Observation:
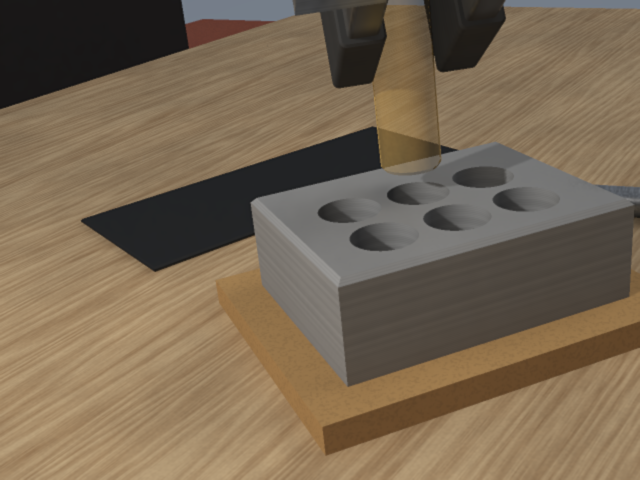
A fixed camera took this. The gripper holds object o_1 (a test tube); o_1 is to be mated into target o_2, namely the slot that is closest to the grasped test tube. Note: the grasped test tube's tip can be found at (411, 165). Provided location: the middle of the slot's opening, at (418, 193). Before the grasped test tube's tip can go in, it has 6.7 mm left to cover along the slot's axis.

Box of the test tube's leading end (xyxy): [384, 156, 438, 175]
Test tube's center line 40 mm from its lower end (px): (397, 3)
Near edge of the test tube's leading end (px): (411, 175)
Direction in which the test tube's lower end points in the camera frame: [0.13, 0.91, 0.41]
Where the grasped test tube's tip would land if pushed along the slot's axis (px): (412, 190)
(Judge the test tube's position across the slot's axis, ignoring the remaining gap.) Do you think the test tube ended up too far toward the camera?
No
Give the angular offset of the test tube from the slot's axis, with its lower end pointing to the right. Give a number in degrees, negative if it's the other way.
1.7
